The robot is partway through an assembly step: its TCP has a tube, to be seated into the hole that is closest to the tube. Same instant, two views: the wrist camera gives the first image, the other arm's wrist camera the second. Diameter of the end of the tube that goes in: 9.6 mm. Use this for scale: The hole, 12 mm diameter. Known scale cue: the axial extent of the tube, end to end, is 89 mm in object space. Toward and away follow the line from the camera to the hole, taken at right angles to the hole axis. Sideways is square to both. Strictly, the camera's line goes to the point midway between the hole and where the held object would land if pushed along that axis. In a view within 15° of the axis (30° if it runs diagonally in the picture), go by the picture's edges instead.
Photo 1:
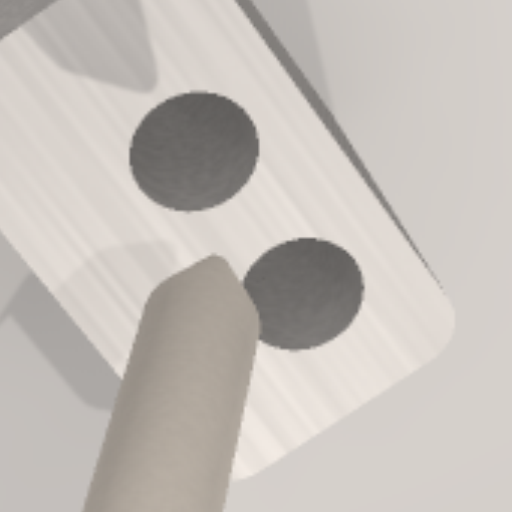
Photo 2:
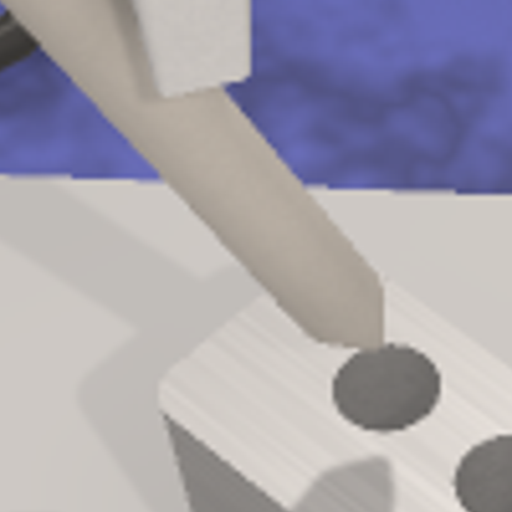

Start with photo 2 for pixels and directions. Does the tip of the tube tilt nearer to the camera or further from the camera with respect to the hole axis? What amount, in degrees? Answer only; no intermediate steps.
further, 5°
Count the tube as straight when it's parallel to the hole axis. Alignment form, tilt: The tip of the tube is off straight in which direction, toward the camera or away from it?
The tip is off straight by 5° away from the camera.
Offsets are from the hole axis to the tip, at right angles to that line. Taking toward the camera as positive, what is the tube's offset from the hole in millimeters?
4.2 mm
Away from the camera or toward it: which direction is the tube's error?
Toward the camera.
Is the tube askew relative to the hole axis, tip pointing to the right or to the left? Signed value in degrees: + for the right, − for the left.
19
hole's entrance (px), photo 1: (194, 152)
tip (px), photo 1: (215, 267)
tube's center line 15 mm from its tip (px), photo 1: (190, 366)
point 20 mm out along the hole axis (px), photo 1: (240, 254)
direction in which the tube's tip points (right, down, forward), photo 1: [0.23, -0.41, 0.88]
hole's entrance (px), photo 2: (386, 387)
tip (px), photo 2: (373, 341)
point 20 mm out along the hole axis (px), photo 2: (368, 275)
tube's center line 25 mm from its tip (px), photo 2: (270, 223)
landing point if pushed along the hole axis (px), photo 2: (386, 418)
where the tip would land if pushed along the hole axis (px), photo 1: (185, 194)
